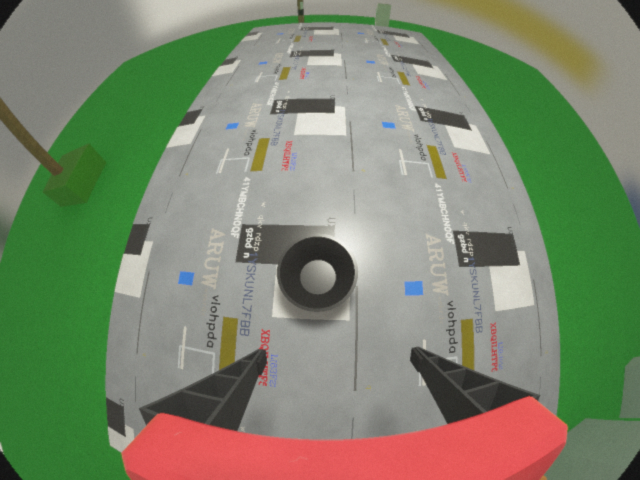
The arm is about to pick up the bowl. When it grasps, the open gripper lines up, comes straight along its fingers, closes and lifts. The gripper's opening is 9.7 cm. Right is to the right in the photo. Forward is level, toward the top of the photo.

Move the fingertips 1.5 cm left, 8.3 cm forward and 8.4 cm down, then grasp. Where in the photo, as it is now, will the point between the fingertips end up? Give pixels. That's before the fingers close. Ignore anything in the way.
[319, 273]

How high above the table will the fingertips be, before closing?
2.5 cm

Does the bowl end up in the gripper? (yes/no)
yes

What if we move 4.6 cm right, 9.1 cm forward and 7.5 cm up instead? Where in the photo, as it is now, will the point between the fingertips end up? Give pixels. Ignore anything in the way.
[431, 169]

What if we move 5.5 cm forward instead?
[338, 278]

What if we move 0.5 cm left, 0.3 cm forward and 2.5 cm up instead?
[334, 357]

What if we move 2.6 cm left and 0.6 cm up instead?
[298, 359]
